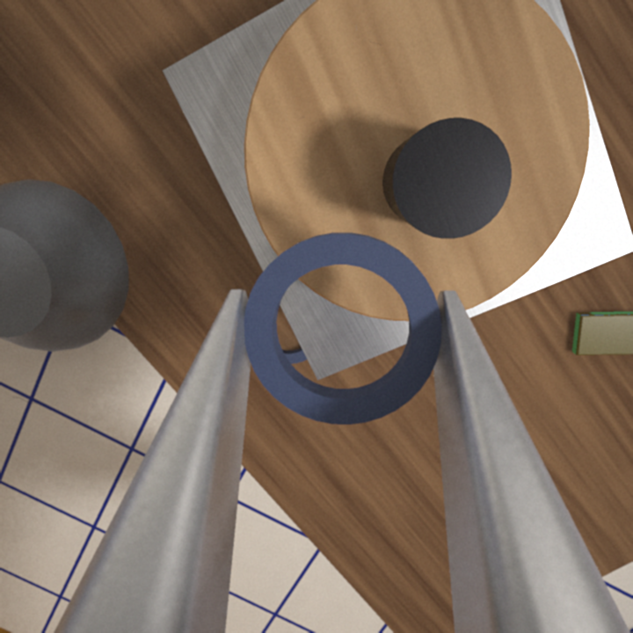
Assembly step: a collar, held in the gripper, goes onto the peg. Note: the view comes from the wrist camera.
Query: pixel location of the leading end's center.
(341,327)

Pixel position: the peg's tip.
(451,180)

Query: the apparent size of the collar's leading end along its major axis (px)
188

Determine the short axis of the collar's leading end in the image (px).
180

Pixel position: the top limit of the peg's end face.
(456,117)

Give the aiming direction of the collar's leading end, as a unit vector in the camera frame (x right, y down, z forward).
[0.10, -0.24, 0.97]

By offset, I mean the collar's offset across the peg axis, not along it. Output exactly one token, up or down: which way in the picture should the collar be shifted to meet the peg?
up

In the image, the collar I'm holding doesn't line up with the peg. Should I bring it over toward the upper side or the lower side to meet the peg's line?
upper

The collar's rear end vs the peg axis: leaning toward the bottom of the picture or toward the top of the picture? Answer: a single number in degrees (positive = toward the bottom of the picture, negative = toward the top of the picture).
-1.6

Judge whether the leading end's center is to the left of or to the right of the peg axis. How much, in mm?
20 mm left
